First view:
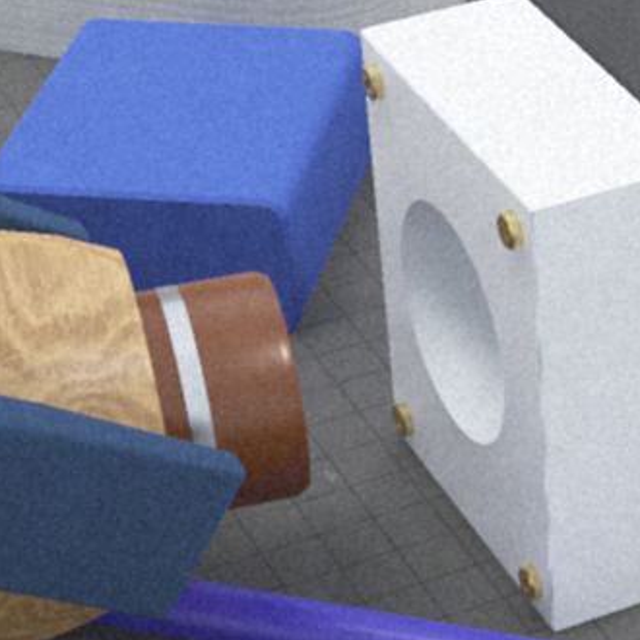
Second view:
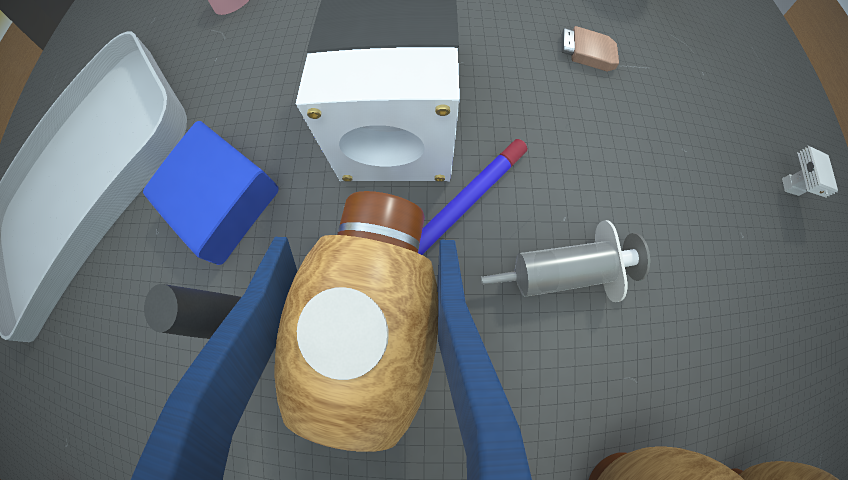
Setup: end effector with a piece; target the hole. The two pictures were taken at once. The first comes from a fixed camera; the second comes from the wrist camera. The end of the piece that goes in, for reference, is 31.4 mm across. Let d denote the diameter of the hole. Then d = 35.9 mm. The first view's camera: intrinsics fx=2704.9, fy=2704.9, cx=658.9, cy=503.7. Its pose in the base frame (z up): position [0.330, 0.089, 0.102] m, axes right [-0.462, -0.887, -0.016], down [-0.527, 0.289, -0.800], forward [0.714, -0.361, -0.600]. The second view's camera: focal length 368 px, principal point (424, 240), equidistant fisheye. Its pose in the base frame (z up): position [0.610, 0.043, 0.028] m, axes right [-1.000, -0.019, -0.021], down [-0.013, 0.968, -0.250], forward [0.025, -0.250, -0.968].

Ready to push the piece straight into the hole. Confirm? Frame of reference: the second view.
No. Tilt the piece's tail end 9.5 deg right, pivoting on its leading end. Move the piece 3 mm left. Then slide it straight in.
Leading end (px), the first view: (285, 382)
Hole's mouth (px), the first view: (451, 323)
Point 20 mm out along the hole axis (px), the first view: (319, 361)
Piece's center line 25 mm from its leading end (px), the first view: (103, 417)
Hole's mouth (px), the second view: (381, 147)
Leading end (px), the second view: (385, 206)
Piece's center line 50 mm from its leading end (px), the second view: (358, 334)
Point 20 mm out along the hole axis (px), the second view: (378, 192)
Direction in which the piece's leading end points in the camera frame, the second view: [0.18, -0.95, 0.24]
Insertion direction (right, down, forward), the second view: [0.02, -0.97, 0.25]
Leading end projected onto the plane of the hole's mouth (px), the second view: (389, 147)
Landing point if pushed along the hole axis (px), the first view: (460, 331)
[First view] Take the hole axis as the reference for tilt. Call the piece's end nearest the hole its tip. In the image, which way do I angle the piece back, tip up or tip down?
Tip up
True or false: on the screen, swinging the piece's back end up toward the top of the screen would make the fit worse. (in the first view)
True
